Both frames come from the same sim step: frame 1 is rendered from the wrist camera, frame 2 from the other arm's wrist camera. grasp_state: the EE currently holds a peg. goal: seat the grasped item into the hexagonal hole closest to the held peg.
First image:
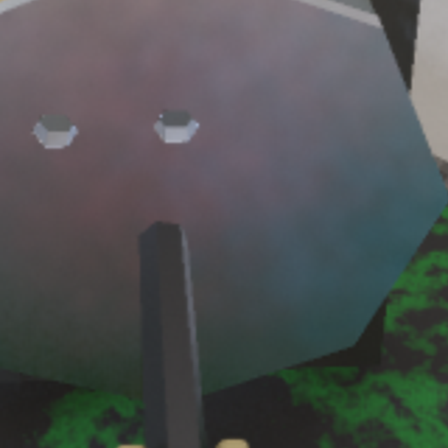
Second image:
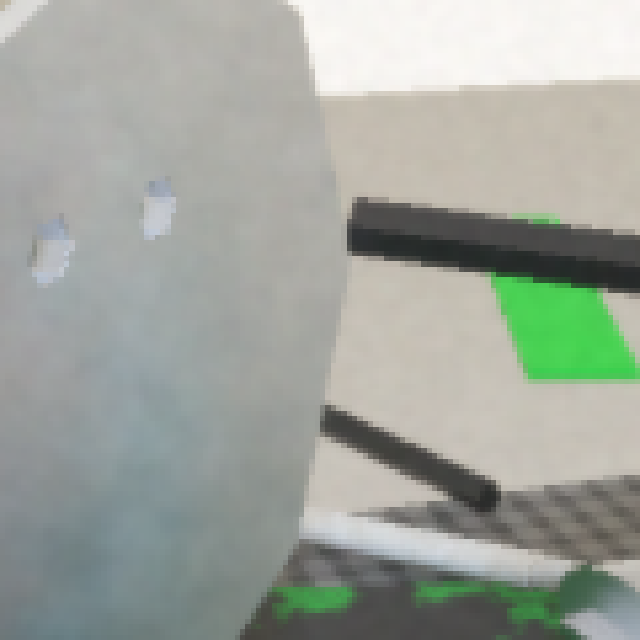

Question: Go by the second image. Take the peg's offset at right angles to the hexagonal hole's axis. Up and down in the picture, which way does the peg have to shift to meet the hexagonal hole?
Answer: Down

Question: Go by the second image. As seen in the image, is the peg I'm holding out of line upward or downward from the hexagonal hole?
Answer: upward

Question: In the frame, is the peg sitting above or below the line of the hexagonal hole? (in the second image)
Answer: Above

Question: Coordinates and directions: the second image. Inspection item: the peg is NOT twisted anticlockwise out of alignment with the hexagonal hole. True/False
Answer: True

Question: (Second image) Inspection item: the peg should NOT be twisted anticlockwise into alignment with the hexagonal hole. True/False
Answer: False

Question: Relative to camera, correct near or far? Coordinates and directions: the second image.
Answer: Far

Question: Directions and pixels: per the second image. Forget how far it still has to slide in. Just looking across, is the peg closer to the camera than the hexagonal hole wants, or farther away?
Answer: closer

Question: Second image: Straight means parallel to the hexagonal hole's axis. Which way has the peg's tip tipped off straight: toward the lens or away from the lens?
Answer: Toward the lens, by 2°.

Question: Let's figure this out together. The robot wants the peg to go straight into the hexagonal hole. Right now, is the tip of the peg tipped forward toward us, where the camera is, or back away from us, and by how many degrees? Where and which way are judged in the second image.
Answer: Forward toward us, 2 degrees.

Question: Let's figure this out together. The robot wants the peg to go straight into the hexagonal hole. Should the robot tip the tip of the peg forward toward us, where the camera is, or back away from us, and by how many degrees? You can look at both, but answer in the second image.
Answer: Back away from us, 2 degrees.
